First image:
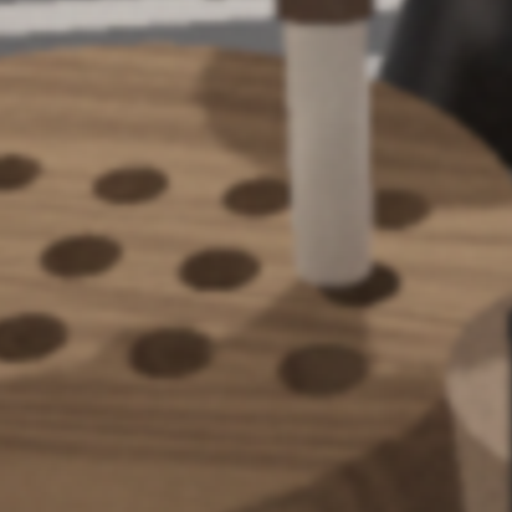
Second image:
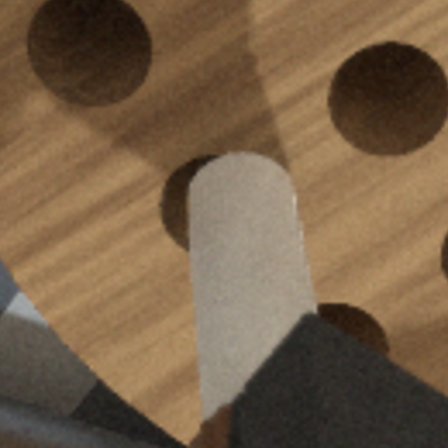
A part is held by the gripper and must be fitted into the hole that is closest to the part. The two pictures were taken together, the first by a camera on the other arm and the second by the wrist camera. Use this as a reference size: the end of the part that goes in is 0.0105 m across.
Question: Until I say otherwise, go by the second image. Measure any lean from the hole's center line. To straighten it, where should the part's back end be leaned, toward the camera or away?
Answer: It should be leaned toward the camera.
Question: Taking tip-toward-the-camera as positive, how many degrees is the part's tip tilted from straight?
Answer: 6 degrees
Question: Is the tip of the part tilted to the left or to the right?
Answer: The tip is tilted to the left.
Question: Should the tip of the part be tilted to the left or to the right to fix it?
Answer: The tip should be tilted to the right.
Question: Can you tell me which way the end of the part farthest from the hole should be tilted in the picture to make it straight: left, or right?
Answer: Left
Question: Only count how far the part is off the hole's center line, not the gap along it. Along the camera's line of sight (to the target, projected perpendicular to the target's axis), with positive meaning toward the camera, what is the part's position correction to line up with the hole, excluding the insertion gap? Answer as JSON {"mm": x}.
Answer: {"mm": -3}
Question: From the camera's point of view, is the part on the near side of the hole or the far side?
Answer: The near side.
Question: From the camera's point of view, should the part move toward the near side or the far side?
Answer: Toward the far side.
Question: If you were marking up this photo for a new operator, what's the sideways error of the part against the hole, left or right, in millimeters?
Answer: Right, 2 mm
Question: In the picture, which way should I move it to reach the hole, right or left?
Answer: left
